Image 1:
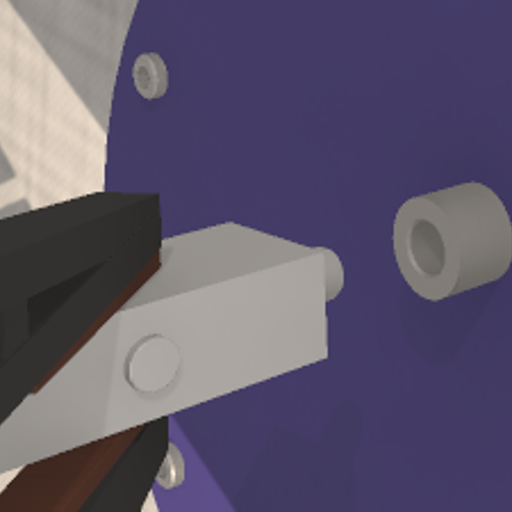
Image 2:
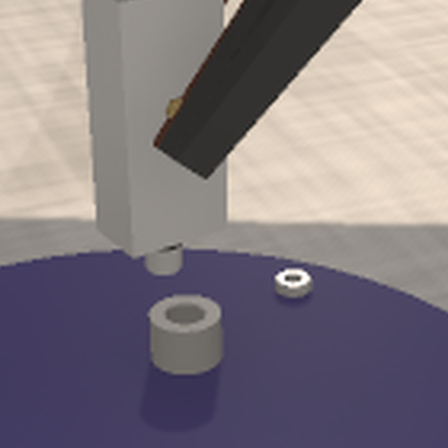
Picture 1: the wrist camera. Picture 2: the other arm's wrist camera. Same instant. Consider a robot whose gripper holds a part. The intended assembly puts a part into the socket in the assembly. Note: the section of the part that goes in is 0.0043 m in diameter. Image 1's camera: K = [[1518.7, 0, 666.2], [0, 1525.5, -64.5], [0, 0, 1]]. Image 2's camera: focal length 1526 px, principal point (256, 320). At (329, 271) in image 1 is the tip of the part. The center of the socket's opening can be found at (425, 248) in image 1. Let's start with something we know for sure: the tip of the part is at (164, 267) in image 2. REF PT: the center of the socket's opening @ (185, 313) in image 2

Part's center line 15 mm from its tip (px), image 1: (162, 322)
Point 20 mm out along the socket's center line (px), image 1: (215, 315)
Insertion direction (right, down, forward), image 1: [0.66, -0.09, 0.74]
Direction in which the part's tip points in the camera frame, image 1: [0.66, -0.09, 0.75]
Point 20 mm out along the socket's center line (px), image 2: (179, 163)
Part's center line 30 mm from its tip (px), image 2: (153, 21)
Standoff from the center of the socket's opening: 7.6 mm
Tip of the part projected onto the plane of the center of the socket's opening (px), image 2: (166, 322)
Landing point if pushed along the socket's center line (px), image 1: (403, 248)
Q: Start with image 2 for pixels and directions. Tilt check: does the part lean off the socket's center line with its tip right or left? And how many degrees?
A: 0°
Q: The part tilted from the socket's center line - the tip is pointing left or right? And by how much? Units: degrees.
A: 0°
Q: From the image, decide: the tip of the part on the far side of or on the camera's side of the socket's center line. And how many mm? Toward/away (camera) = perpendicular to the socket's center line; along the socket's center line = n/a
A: Camera's side, 2.0 mm
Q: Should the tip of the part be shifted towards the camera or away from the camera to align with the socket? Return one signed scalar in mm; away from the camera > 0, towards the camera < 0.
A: +2.0
